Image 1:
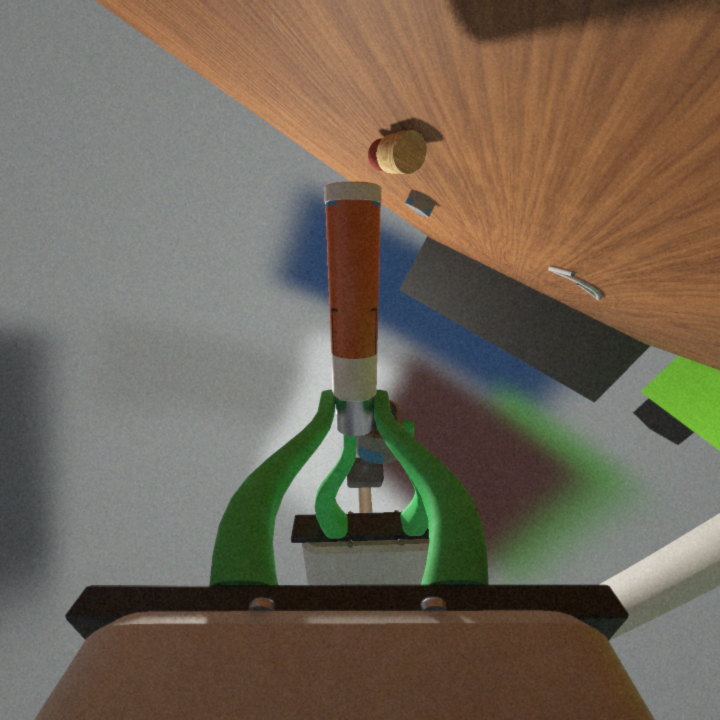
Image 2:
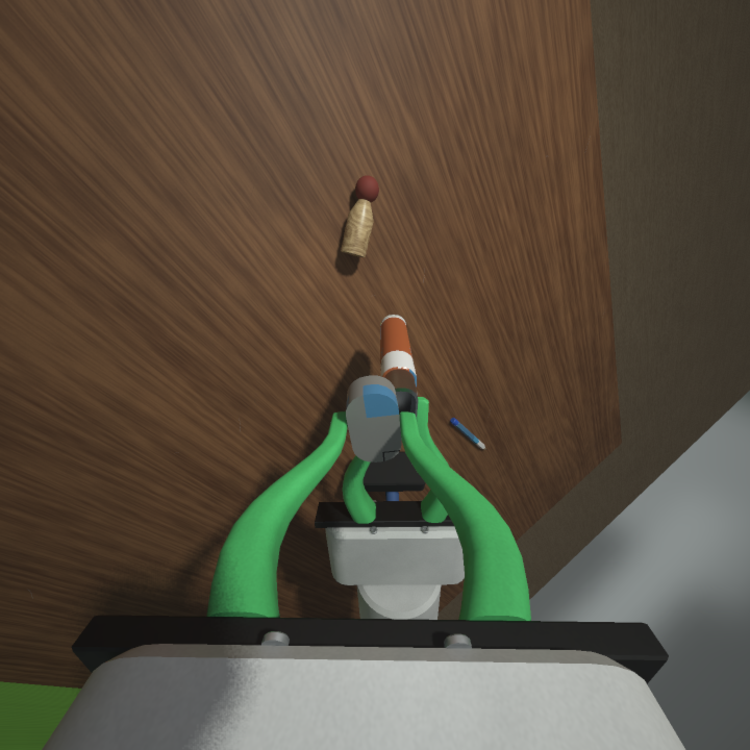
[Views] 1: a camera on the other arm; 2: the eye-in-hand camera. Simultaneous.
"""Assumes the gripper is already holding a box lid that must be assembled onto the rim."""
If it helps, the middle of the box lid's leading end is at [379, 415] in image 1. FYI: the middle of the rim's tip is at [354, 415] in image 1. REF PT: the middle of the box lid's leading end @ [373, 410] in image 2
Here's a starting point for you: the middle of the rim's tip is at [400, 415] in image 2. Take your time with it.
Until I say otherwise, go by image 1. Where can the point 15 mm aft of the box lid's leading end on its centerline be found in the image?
[377, 438]
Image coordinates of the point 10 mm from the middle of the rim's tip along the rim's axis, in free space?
[354, 431]
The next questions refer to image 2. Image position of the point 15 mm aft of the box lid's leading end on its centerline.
[374, 430]
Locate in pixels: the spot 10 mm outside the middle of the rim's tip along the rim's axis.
[401, 428]
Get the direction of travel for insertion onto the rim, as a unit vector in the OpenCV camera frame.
[0.01, -0.52, 0.85]
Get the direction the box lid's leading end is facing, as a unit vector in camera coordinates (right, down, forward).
[-0.04, -0.52, 0.85]
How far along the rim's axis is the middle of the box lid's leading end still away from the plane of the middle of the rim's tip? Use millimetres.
5.0 mm
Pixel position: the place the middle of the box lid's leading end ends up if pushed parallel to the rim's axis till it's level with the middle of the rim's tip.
[373, 404]
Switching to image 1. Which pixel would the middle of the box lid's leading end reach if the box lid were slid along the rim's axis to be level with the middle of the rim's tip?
[380, 407]
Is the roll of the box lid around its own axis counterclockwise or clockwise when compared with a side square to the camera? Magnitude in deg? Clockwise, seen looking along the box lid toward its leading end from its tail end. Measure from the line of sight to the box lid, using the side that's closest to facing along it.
clockwise, 2°
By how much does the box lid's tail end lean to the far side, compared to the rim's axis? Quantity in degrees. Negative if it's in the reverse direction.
0
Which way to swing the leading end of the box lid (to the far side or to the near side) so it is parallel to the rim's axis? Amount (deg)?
0°
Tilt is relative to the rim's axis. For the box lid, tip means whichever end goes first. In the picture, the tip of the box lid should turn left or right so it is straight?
left
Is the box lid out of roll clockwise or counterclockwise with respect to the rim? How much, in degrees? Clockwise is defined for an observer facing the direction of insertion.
counterclockwise, 6°
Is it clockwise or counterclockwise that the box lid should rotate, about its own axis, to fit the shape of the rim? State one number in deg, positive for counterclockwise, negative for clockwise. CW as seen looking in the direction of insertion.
-6
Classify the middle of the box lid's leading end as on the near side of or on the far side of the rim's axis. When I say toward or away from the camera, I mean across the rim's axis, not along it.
far side
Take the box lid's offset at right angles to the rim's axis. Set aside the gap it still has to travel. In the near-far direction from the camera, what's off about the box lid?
It's too far from the camera.
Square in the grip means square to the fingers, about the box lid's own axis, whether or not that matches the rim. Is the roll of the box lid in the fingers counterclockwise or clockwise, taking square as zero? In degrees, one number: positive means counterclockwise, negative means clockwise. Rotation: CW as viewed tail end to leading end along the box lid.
+6
